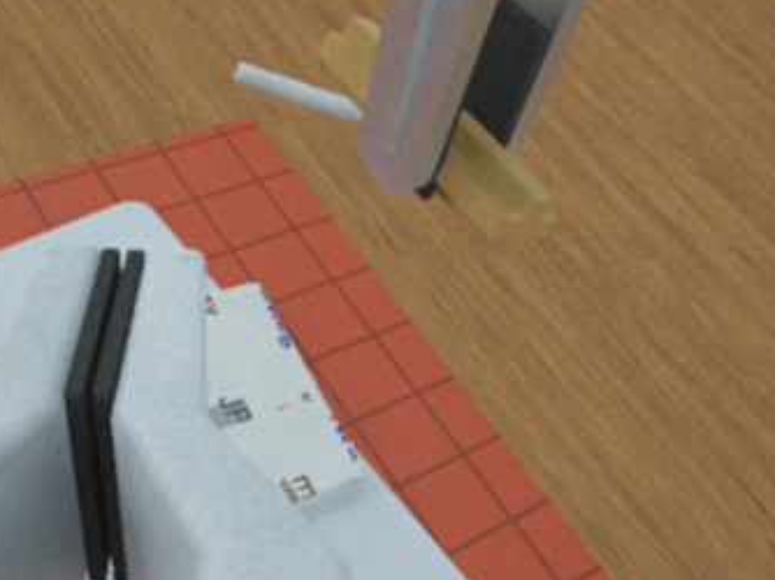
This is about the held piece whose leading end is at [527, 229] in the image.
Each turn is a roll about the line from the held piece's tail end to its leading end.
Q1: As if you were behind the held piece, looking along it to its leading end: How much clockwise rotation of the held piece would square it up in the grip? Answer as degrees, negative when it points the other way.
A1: 17
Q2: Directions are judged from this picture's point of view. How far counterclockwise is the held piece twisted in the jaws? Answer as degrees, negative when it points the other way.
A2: -17
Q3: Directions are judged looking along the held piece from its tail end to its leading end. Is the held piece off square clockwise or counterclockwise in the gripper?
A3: counterclockwise
